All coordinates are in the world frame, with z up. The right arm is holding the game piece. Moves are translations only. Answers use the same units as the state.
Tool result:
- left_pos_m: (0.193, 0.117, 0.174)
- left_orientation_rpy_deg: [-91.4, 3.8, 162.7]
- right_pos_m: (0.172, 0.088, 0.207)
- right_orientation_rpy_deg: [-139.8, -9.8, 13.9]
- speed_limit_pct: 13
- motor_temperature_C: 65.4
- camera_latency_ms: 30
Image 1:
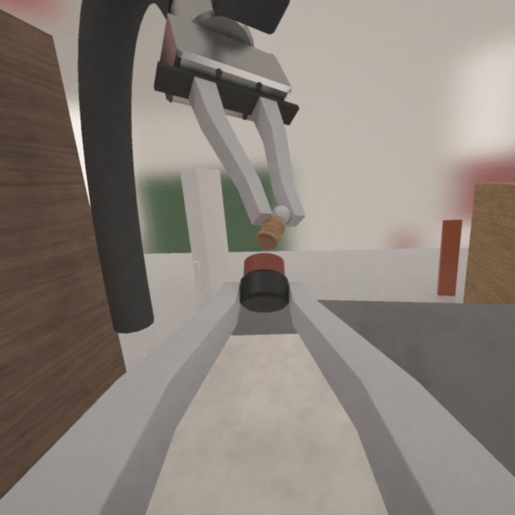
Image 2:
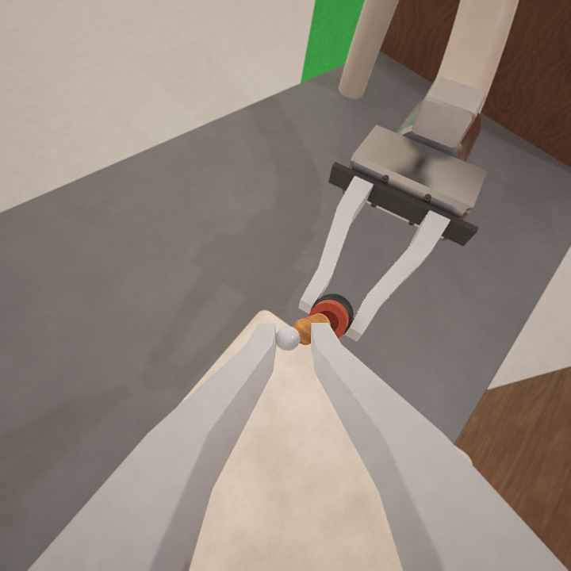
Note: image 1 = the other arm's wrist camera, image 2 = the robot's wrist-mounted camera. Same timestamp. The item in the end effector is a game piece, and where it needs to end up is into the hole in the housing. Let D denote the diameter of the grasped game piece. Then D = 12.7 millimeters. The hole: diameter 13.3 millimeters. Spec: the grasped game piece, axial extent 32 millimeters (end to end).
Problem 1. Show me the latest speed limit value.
13%
